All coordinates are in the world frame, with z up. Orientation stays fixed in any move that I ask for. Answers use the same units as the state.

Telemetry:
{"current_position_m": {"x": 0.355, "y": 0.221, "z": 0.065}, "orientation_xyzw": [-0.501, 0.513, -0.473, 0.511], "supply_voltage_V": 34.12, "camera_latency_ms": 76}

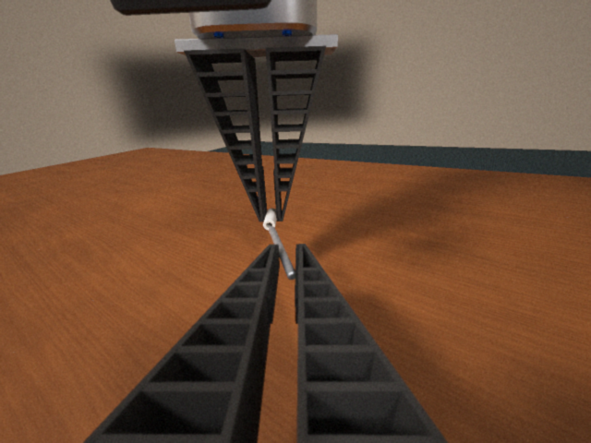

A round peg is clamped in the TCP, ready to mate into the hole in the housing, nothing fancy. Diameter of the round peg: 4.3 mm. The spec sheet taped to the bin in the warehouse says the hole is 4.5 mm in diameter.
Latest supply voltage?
34.12 V
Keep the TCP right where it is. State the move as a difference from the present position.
{"x": 0.000, "y": 0.000, "z": 0.000}
